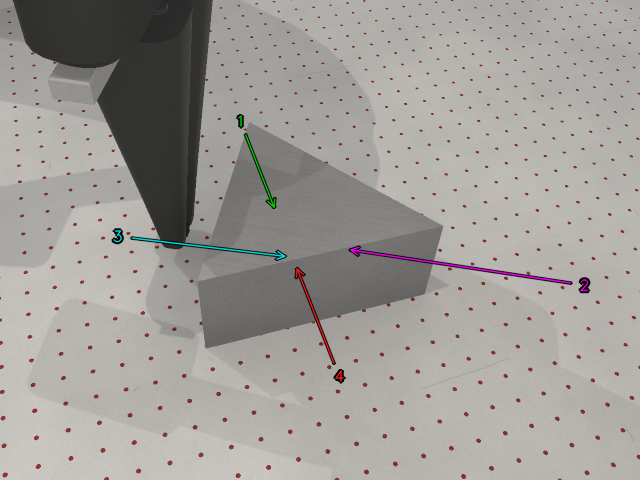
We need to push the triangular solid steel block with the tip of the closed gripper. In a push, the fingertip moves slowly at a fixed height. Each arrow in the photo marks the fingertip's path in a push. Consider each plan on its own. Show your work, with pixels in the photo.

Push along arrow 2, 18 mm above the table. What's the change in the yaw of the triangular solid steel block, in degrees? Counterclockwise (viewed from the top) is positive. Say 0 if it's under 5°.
Center of mass: [295, 241]
Path: [570, 283] to [350, 250]
The line of the push goes through the center of mass.
That leaves almost no lever to turn it.
Answer: 0

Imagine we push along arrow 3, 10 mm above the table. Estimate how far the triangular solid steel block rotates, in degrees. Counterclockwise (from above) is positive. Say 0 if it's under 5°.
Center of mass: [295, 241]
Path: [131, 238] to [284, 256]
The line of the push goes through the center of mass.
That leaves almost no lever to turn it.
Answer: 0

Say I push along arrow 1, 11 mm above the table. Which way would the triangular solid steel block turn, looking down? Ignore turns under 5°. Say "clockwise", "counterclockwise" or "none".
Center of mass: [295, 241]
Path: [245, 134] to [274, 207]
Looking along the push, its line passes 1 mm right of the center of mass.
The fingertip meets that side 54° from head-on, so it slides along it, and the force ends up right of the center of mass.
That turns it counterclockwise.
Answer: counterclockwise
